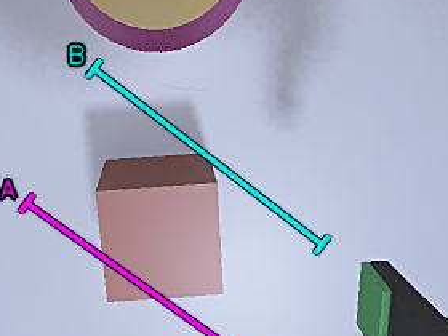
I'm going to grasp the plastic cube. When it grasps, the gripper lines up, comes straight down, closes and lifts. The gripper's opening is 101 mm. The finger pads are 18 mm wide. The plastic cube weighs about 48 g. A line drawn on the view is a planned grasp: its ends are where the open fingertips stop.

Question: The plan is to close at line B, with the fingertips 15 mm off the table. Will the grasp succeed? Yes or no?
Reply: No
